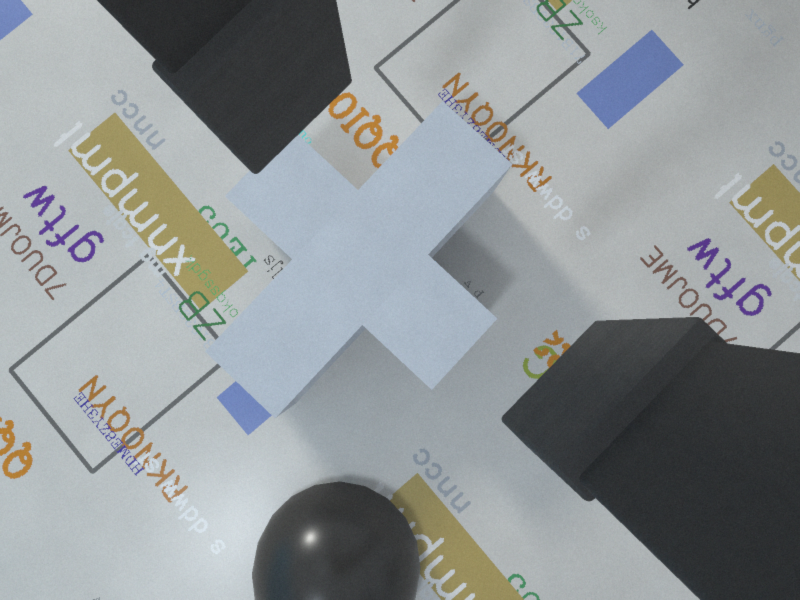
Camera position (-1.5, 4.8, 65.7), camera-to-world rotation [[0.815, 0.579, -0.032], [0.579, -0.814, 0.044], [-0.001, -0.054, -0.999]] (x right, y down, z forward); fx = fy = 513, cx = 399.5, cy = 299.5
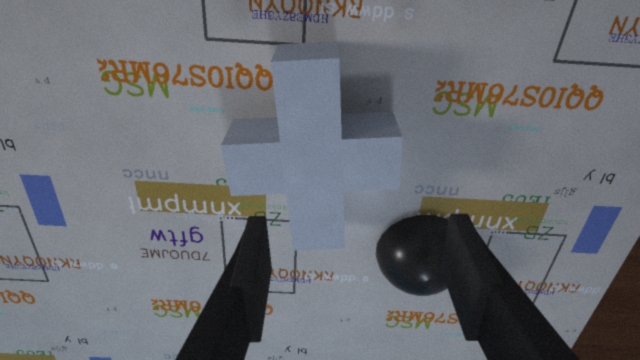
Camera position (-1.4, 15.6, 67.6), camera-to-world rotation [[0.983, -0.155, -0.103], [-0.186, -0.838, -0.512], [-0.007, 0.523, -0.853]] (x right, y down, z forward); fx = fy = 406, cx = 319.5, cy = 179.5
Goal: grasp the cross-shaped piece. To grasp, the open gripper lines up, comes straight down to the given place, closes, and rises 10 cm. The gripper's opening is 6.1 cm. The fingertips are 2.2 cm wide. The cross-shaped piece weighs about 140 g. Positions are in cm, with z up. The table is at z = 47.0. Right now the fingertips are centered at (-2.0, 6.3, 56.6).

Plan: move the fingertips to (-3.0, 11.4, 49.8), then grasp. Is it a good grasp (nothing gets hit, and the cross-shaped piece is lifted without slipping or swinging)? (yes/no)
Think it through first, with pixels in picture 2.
Open fingertips: (235, 53) and (376, 50)
Their height above the table: 2.8 cm
Way in: clear.
The fingers overlap it by 0.4 cm from their tips.
Width at the pads: 2.9 cm
Once gripped, the pads press on it head-on.
Weight: about 140 g
Center of mass: (313, 152), 5.0 cm horizontally from the middle of where it's gripped
The pads can hold that.
Answer: yes

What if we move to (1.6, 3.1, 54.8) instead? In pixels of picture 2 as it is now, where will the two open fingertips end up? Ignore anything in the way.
(375, 261) and (522, 259)

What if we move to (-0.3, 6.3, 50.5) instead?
(317, 154) and (446, 152)

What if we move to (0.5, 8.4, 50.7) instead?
(325, 111) and (464, 109)

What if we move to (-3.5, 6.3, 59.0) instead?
(212, 301) and (413, 299)

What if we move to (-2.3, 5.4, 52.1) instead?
(278, 194) and (412, 192)

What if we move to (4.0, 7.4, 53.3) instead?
(419, 144) and (577, 141)

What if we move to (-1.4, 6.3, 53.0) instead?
(291, 186) and (435, 184)
